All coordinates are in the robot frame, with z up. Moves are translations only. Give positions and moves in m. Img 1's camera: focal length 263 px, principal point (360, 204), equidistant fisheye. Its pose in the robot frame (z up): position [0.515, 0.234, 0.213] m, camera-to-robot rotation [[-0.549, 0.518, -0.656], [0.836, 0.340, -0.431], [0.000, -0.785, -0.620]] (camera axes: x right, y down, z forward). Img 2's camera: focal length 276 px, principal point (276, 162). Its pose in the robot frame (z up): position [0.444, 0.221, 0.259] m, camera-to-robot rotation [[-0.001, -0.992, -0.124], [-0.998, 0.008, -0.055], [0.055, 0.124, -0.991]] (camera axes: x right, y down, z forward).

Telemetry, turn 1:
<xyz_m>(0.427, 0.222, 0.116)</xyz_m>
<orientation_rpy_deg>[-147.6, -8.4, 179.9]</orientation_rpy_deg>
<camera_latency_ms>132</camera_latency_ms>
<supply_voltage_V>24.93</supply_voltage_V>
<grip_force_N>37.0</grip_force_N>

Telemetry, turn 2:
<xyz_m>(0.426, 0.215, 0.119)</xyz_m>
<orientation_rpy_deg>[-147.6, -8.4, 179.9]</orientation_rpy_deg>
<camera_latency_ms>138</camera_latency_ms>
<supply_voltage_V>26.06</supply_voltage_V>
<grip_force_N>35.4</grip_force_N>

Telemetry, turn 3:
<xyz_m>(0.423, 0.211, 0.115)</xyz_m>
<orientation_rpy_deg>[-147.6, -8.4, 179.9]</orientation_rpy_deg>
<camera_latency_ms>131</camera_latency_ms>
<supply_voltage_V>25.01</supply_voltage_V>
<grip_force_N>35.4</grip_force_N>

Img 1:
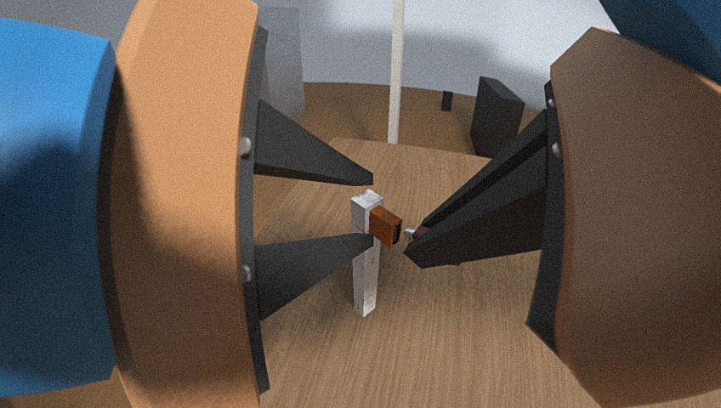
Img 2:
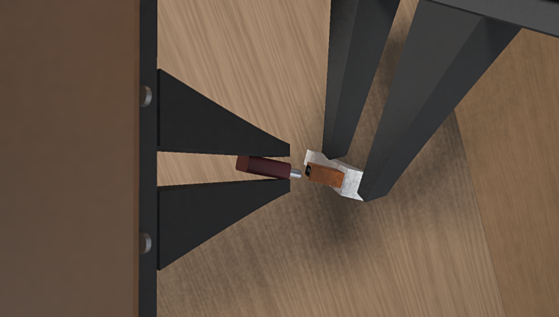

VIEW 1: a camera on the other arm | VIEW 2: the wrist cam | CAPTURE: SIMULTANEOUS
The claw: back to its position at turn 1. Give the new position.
(0.427, 0.222, 0.116)
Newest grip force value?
35.4 N
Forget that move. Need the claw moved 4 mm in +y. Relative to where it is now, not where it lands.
(0.000, 0.004, 0.000)
